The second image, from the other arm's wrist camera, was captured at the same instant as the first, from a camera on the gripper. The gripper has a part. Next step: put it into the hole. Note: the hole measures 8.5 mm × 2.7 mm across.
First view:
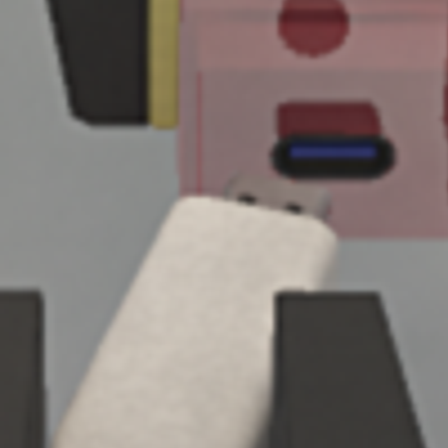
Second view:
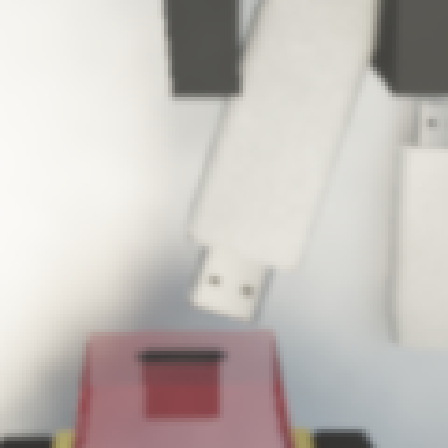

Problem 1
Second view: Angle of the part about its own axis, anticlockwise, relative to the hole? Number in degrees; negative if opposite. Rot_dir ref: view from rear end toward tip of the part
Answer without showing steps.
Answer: 0
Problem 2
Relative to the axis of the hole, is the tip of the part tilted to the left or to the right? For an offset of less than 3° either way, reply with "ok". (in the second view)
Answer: Left
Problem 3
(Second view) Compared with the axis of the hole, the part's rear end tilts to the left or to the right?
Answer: Right
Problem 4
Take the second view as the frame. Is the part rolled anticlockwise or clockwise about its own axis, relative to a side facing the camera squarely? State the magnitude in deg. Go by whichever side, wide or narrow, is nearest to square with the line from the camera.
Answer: 7° anticlockwise
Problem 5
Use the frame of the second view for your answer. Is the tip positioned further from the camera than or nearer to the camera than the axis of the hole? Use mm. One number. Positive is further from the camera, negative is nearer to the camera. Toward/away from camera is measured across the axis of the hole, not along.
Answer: +0.3
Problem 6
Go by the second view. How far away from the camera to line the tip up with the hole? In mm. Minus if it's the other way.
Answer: -0.3
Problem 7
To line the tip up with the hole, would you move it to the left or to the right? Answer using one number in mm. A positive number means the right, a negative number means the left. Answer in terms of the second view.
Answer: -4.3
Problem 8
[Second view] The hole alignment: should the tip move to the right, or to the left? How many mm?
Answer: 4.3 mm left
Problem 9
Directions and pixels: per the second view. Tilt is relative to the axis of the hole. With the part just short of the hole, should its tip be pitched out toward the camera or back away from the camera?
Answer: Back away from the camera
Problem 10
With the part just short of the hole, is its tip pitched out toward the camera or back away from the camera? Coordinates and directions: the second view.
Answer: Out toward the camera
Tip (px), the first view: [281, 191]
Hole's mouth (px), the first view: [333, 156]
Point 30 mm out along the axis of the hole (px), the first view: [366, 380]
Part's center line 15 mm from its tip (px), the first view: [223, 316]
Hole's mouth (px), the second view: [181, 356]
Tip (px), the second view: [220, 312]
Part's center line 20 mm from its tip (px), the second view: [278, 135]
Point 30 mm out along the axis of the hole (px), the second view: [176, 84]
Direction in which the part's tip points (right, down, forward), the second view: [-0.30, 0.92, 0.23]
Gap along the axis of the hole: 4.9 mm
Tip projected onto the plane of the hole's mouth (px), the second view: [220, 354]
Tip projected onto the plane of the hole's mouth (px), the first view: [278, 159]
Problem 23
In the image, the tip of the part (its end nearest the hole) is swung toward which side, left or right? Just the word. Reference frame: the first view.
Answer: right
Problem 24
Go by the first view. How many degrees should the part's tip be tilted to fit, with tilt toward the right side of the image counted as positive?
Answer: -20°
